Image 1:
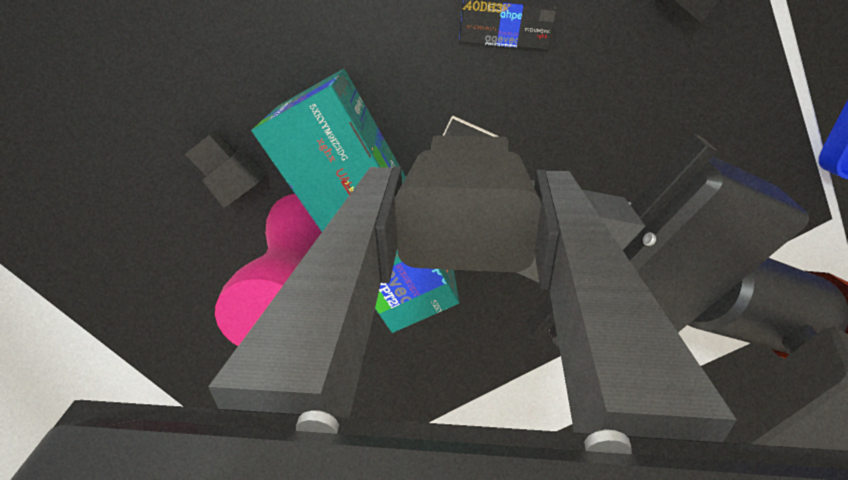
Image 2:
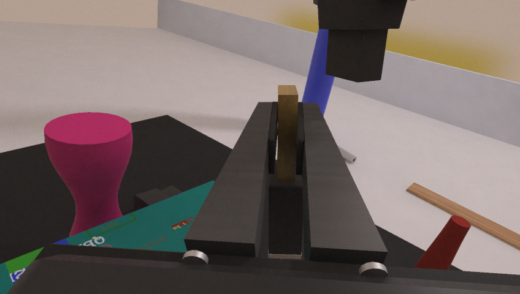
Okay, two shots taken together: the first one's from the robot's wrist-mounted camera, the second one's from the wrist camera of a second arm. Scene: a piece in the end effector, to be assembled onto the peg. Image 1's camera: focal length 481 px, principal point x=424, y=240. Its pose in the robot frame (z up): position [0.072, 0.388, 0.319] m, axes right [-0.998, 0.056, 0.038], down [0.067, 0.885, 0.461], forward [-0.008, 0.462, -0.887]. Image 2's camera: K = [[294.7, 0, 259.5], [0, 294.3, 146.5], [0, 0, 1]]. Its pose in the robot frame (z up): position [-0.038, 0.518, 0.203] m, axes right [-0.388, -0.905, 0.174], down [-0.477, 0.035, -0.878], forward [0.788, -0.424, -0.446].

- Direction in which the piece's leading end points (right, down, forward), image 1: [0.10, -0.59, 0.80]
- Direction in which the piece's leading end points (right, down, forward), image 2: [0.02, 0.92, 0.39]
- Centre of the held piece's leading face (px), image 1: x=469, y=153
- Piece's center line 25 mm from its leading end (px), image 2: x=358, y=9
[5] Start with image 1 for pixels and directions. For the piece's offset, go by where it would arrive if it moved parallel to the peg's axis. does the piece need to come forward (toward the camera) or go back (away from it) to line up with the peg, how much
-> back, 29 mm
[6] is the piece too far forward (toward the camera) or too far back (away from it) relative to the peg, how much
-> too far forward, 29 mm
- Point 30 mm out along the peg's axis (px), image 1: x=465, y=288
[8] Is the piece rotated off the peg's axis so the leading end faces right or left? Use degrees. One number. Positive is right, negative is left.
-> 0
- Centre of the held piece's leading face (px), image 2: x=351, y=77
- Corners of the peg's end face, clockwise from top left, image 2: x=277, y=85, x=295, y=85, x=298, y=94, x=278, y=94
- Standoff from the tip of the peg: 2 mm
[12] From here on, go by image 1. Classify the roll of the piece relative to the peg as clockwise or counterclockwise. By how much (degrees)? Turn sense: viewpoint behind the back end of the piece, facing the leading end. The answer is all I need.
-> Counterclockwise, 24 degrees
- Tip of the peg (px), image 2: x=287, y=89
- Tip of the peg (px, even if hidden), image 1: x=467, y=229
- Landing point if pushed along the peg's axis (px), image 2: x=350, y=83
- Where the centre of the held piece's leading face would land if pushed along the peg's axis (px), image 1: x=469, y=150
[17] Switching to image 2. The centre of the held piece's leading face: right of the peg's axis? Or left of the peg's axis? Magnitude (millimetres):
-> Right, 24 mm
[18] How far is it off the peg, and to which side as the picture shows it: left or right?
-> 24 mm to the right
